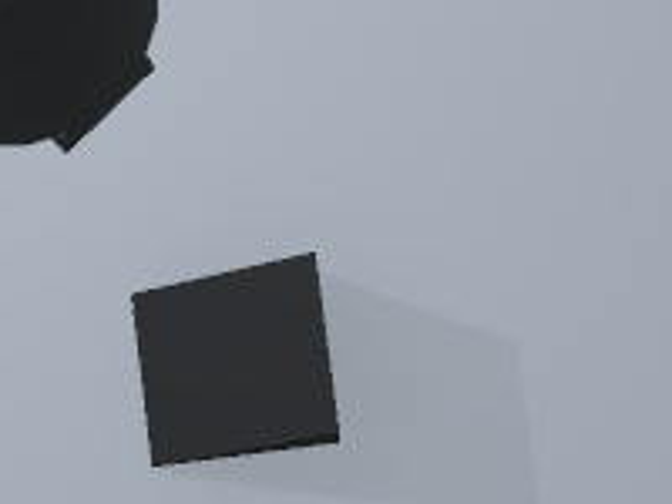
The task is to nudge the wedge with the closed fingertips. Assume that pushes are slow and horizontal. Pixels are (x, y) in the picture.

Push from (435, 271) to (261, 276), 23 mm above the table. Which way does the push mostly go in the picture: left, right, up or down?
left

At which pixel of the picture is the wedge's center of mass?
(258, 360)

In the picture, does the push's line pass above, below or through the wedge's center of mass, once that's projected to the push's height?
Above it

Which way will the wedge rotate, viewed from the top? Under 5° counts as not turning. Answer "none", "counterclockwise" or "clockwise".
counterclockwise
